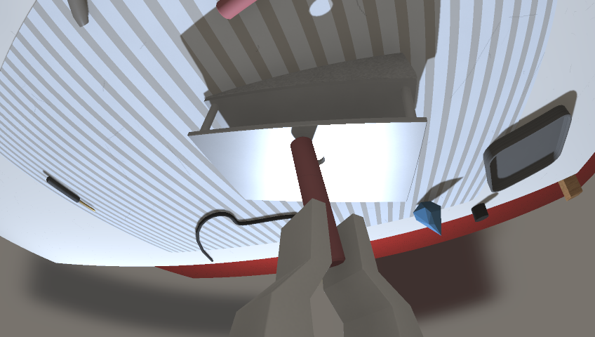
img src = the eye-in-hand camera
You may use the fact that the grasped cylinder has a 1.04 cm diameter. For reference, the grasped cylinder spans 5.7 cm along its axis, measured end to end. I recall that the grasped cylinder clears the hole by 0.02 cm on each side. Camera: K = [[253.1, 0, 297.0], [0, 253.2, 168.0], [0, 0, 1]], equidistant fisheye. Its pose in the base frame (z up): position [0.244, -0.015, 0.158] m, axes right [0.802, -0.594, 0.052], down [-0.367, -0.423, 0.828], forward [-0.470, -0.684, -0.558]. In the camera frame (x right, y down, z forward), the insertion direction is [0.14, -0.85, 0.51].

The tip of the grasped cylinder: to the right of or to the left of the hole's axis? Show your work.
Tip at x=301, y=143, hole at x=312, y=158
Gap along the axis ≈ 1.6 mm
Pushed straight in, it lands at x=301, y=140
Its miss has a component of 13.6 px to the left
Scale that way ≈ 2.03 px/mm
Offset = 13.6 / 2.03 = 6.7 mm
Answer: Left
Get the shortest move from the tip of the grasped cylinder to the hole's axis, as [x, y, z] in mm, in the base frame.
[-3.7, -15.0, 0.4]
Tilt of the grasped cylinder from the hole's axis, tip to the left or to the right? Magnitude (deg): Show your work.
Tip at x=301, y=143
50 mm back along its center line: x=327, y=245
If it were straight, that would be at x=283, y=249
The difference has a component of 42.0 px to the right
At about 2.7 px/mm, that's 42.0 / 2.7 = 15.6 mm
Its tail end leans asin(15.6 / 50) = 18° that way, so its tip points to the left
Answer: Left, 18 degrees
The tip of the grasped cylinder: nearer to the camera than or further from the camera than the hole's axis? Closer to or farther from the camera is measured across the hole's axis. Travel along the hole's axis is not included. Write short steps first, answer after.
Tip at x=301, y=143, hole at x=312, y=158
Gap along the axis ≈ 1.6 mm
Pushed straight in, it lands at x=301, y=140
Its miss has a component of 16.3 px nearer to the camera
Scale that way ≈ 1.17 px/mm
Offset = 16.3 / 1.17 = 13.9 mm
Answer: Nearer
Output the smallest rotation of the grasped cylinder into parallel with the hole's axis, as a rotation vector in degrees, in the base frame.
[-7, -18, 0]
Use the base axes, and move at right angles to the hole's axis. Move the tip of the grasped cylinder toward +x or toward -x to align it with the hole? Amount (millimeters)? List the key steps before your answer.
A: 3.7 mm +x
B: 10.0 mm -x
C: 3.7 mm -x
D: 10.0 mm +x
Move to the right ≈ 6.7 mm, along [0.75, -0.63, 0.19]
Move further from the camera ≈ 13.9 mm, along [-0.63, -0.77, -0.06]
x: 6.7 × 0.75 + 13.9 × -0.63 = -3.7 mm
Answer: C
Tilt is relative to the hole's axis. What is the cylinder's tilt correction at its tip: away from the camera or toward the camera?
The tip needs 6° toward the camera.
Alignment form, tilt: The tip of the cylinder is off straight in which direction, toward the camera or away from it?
The tip is off straight by 6° away from the camera.
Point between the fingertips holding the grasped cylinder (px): x=322, y=223
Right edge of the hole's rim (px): x=322, y=160
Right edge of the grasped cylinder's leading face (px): x=310, y=142
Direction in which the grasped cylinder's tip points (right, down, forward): [-0.18, -0.80, 0.58]
